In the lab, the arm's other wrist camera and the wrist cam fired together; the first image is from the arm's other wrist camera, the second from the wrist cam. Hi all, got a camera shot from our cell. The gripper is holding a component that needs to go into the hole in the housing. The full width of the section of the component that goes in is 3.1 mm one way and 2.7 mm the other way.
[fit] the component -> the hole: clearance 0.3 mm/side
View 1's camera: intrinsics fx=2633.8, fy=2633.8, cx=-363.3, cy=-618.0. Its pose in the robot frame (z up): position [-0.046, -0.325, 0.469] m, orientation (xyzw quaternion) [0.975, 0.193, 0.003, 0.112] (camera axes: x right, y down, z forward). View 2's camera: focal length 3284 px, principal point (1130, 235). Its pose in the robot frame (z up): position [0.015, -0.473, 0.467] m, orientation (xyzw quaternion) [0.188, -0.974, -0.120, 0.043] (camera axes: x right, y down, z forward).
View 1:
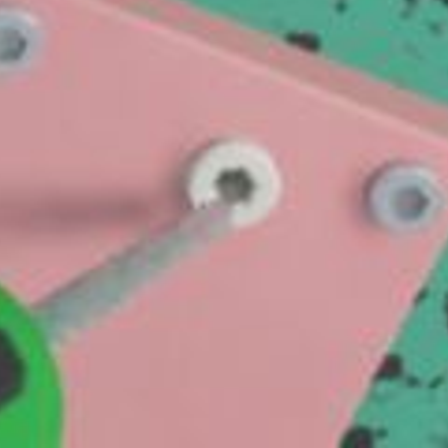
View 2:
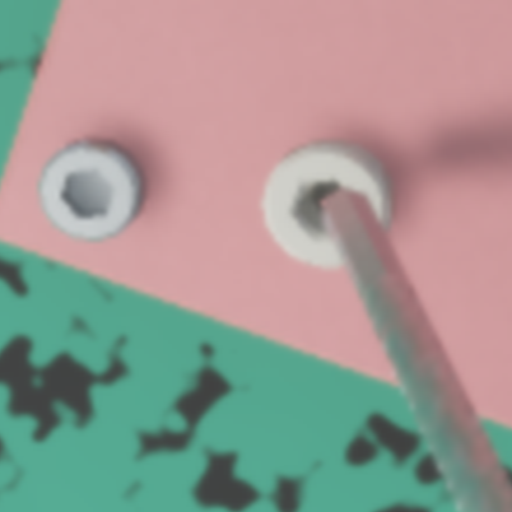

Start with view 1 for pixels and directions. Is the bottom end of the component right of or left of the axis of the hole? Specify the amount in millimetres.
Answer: Left, 2 mm
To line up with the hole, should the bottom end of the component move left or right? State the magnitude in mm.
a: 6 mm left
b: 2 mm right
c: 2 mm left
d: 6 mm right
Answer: b
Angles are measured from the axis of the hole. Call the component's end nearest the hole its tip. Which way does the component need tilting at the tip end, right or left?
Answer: Left
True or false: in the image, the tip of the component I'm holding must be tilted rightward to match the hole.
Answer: False
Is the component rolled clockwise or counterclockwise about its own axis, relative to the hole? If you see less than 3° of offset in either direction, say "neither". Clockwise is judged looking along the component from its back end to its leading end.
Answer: Counterclockwise
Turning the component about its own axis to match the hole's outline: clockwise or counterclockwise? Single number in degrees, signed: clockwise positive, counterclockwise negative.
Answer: 22
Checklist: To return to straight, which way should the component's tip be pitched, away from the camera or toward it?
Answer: The tip should be pitched 27° toward the camera.
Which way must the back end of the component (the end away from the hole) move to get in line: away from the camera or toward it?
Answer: Away from the camera
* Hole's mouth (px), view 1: (233, 189)
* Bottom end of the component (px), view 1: (217, 215)
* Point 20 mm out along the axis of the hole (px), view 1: (282, 328)
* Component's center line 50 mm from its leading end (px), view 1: (36, 331)
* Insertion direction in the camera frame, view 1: [0.04, -0.22, 0.97]
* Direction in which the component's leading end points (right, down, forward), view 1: [0.43, 0.13, 0.89]
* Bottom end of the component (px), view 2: (344, 206)
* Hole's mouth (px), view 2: (325, 208)
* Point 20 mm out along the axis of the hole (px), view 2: (253, 296)
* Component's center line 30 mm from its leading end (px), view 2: (487, 500)
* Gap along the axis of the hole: 3 mm
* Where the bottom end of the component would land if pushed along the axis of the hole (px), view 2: (353, 195)
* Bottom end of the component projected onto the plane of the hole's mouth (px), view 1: (211, 197)
